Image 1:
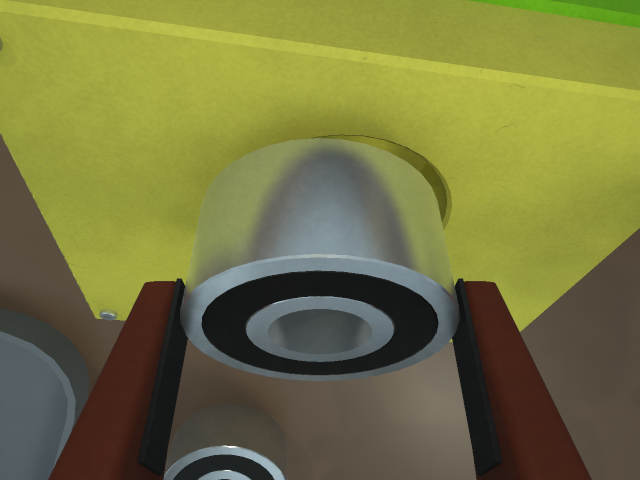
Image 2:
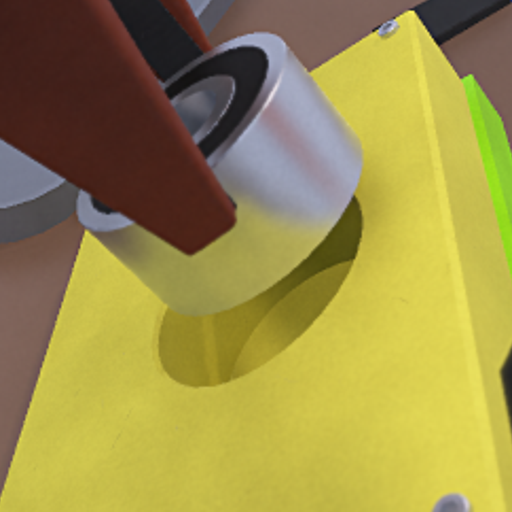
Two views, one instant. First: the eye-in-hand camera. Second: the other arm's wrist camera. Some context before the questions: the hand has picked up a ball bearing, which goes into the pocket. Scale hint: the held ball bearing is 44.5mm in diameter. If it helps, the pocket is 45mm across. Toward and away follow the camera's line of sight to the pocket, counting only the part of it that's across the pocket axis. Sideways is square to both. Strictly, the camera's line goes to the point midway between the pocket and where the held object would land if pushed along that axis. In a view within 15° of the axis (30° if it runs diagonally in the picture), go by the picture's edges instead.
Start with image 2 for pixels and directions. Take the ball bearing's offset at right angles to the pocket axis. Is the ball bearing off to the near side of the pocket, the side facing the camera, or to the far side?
far

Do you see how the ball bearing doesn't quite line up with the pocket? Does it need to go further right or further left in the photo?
It needs to go further left.

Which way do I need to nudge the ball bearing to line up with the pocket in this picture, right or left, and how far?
Left, 8 mm

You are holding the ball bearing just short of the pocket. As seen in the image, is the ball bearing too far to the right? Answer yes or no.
Yes
